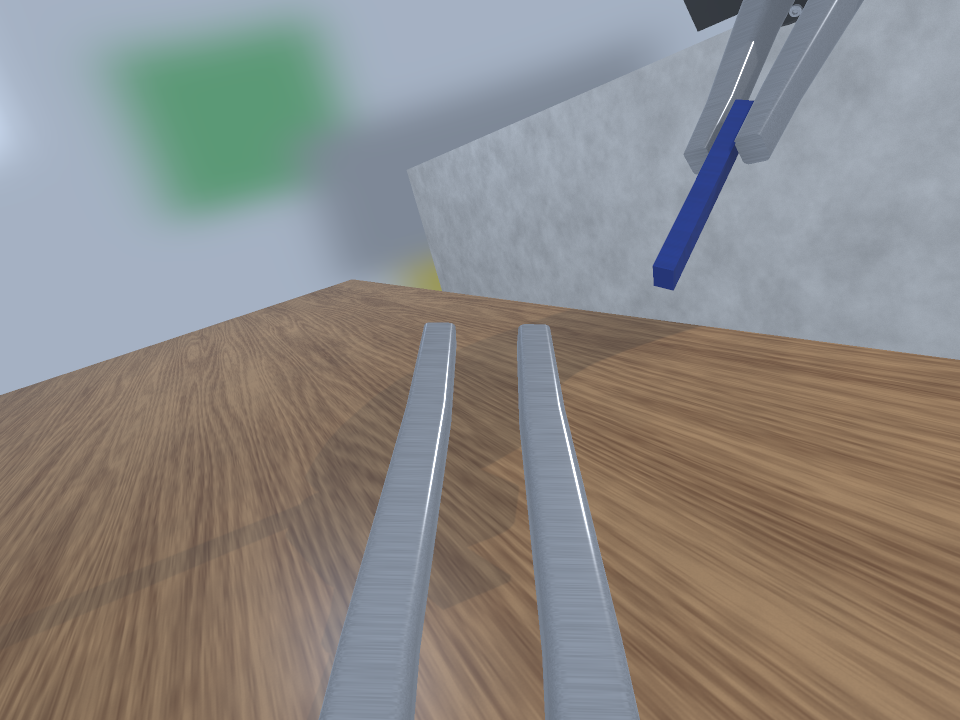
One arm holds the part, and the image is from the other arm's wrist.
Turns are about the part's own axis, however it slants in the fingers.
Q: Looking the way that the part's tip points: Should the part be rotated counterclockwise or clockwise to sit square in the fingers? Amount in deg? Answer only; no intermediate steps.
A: clockwise, 25.7 degrees
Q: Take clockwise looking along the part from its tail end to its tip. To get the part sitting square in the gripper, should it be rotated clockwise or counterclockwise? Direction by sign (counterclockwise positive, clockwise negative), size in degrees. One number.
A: -25.7
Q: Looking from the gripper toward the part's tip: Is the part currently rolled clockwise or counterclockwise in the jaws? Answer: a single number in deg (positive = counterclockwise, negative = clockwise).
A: 25.7
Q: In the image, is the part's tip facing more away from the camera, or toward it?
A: toward
